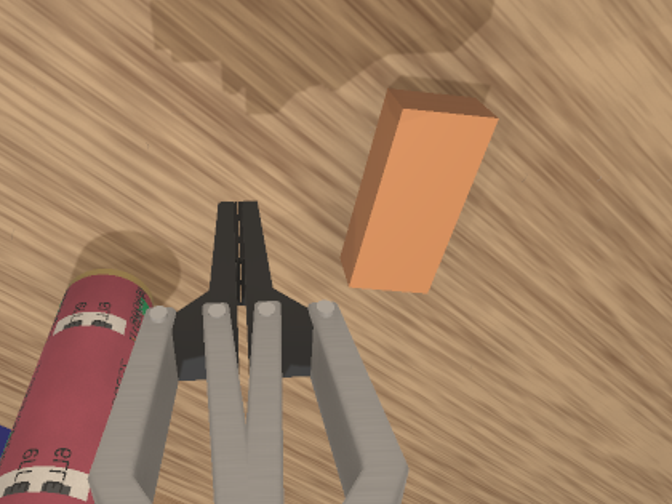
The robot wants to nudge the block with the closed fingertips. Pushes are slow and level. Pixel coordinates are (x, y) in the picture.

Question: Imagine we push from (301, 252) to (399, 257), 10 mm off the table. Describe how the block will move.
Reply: It slides, and turns counterclockwise by about 30° (seen from above).
